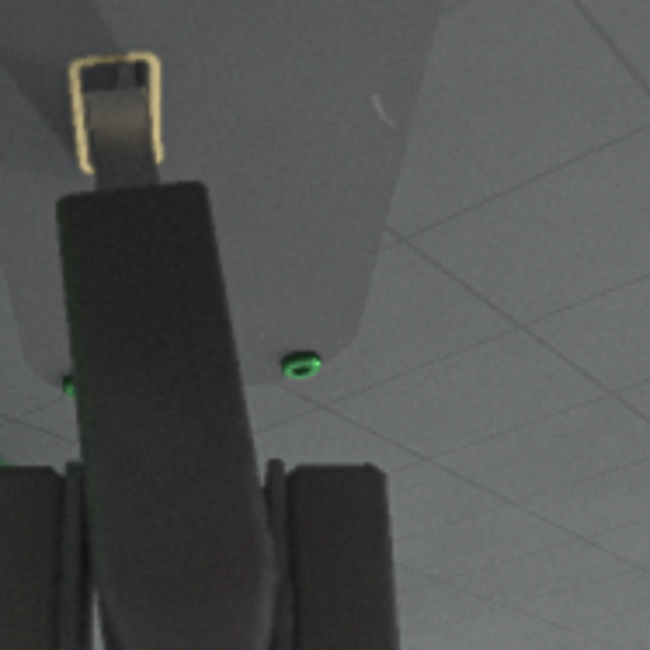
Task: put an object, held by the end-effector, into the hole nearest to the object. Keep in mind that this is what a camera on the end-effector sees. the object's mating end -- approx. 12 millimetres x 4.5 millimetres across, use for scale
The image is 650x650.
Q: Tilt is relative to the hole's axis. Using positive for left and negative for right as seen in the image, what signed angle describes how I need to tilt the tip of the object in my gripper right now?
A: -2°

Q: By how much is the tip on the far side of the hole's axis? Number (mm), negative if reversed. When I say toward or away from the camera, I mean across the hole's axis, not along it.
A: 2

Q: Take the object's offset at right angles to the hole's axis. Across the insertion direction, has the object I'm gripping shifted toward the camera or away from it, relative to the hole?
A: It has shifted away from the camera.

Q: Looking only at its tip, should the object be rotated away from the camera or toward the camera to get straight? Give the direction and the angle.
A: Toward the camera, 8°

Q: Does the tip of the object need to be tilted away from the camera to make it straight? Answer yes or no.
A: no

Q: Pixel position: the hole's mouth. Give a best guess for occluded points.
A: [117, 116]

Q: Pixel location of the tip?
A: [118, 145]

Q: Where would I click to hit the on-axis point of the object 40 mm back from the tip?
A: [185, 622]

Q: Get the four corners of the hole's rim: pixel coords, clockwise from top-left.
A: [77, 64], [150, 58], [153, 163], [88, 168]

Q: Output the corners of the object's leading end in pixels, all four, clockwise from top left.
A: [83, 90], [145, 83], [150, 196], [94, 201]

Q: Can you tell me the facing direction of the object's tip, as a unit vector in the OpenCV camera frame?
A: [-0.12, -0.85, 0.51]

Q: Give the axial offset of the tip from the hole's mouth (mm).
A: 1 mm

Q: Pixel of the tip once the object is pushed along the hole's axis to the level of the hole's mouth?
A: [117, 134]

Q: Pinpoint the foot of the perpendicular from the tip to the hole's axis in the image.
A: [118, 127]
